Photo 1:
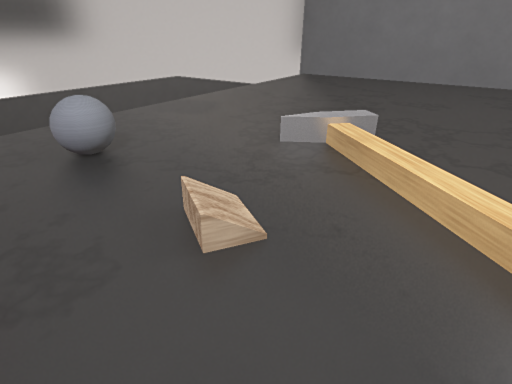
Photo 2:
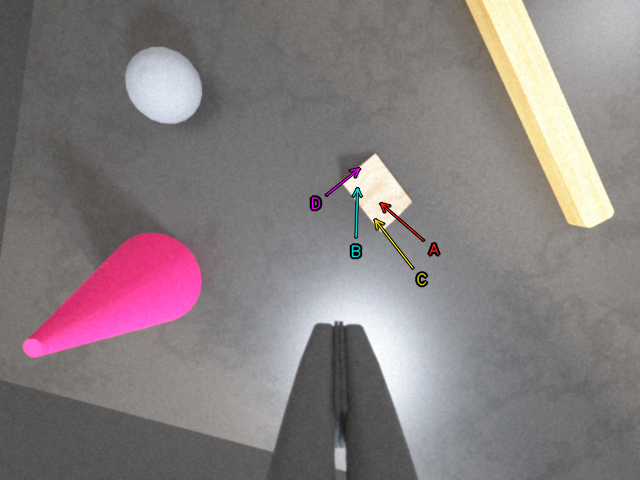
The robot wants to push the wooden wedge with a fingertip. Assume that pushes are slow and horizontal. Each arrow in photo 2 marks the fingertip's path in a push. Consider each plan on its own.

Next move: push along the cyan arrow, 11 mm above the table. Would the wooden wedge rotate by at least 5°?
Yes

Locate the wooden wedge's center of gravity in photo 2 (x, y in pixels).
(373, 195)

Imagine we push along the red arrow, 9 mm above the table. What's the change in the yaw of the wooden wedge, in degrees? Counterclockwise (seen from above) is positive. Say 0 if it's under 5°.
0
